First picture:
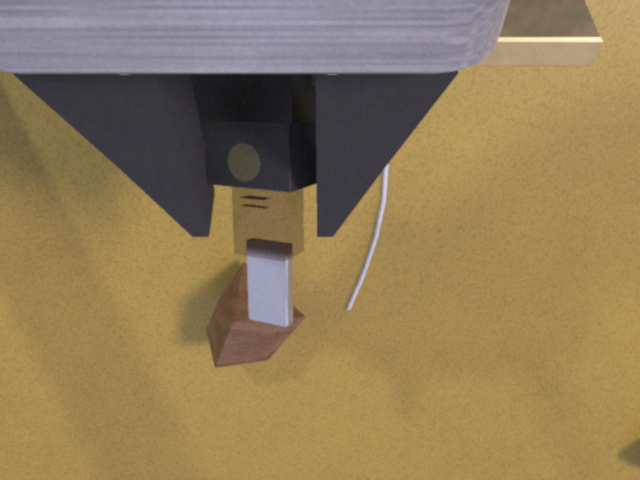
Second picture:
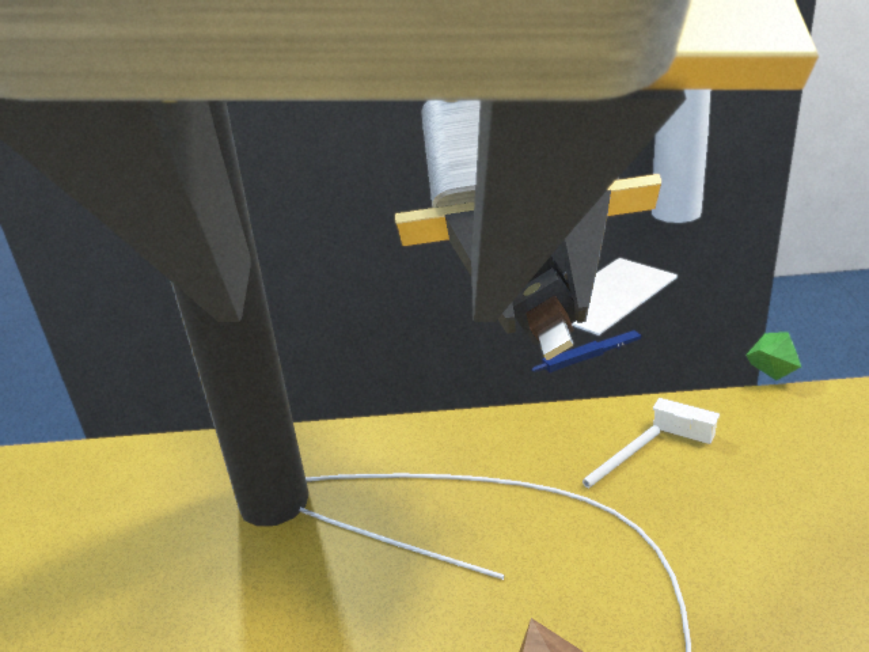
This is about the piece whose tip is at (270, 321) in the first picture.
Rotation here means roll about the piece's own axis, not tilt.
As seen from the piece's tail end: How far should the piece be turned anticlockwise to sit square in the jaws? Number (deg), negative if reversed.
26
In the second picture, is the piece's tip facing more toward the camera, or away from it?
toward
